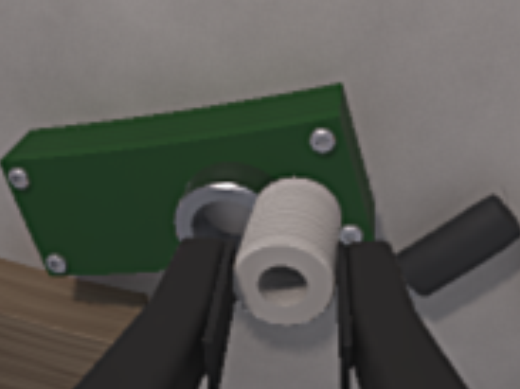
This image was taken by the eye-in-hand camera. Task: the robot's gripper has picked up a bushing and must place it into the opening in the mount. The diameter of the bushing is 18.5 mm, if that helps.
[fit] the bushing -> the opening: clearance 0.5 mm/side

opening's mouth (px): (228, 231)
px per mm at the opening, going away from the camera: 3.0
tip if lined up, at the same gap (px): (211, 284)
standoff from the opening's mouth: 23 mm
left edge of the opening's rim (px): (191, 221)

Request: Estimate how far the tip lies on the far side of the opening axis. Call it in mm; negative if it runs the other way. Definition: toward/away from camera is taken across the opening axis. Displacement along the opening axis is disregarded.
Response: -25

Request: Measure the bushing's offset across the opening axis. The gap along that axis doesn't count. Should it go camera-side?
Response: No.
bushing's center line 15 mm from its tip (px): (290, 249)
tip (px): (297, 216)

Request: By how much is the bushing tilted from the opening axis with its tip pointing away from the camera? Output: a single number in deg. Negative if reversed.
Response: 7.4

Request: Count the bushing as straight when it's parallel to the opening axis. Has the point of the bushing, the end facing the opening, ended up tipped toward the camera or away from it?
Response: Away from it
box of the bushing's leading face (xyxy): [254, 178, 340, 252]
